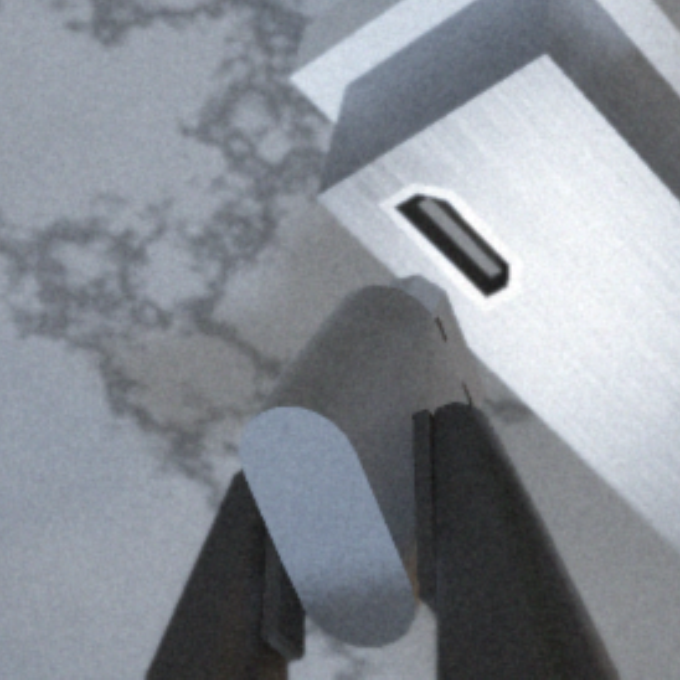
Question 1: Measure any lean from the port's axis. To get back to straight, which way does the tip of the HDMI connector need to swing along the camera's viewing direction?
Toward the camera
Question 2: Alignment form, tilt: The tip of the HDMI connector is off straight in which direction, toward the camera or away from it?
The tip is off straight by 13.9° away from the camera.
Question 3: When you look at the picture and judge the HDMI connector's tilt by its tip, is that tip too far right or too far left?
The tip is too far right.
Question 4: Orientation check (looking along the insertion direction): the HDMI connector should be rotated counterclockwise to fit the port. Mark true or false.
True
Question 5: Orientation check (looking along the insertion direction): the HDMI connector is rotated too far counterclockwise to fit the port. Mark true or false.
False
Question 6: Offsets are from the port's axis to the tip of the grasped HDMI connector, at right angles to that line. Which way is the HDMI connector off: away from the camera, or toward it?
toward
